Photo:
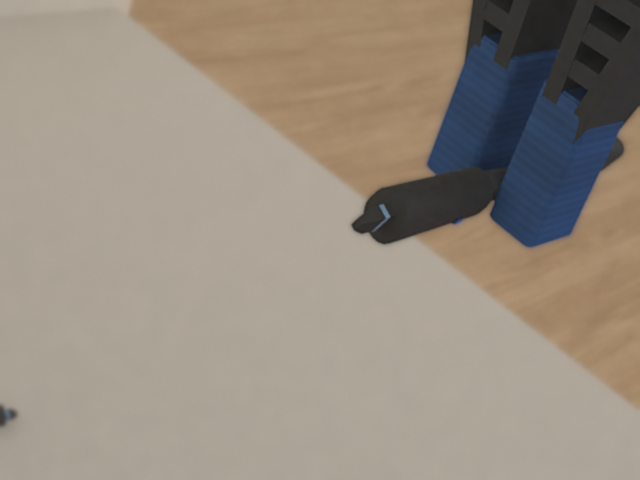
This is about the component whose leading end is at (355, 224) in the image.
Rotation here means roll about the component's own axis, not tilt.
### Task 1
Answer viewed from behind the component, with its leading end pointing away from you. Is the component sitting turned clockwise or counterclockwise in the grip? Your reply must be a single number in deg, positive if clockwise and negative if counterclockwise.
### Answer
-25.3
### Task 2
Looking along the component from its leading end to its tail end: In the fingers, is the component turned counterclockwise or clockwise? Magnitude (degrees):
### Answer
Clockwise, 25.3°
